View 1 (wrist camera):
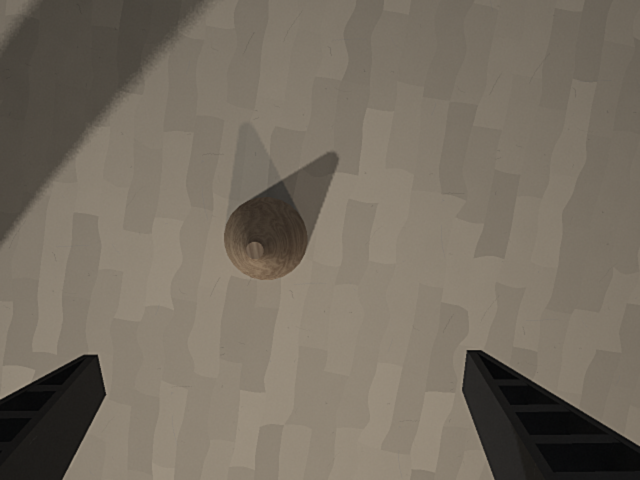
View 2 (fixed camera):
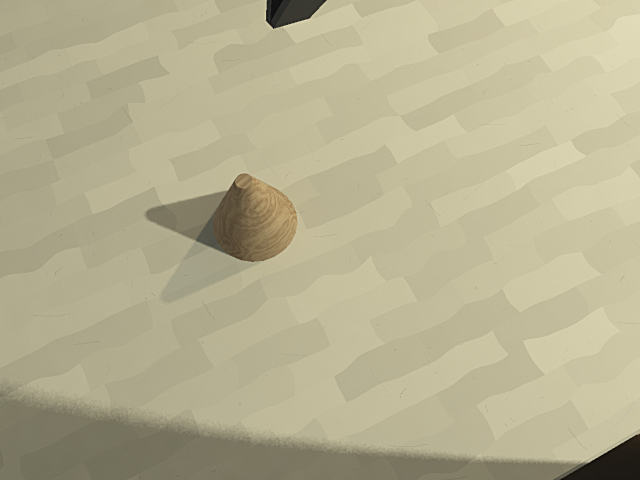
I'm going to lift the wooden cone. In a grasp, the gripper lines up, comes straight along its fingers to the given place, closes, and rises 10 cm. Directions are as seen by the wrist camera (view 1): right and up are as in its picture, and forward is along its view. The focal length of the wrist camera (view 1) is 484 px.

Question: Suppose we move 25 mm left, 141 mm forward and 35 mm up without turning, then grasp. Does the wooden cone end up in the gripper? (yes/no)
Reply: yes

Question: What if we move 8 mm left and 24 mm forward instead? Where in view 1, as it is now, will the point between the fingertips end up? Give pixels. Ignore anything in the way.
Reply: (263, 352)

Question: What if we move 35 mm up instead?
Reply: (283, 245)
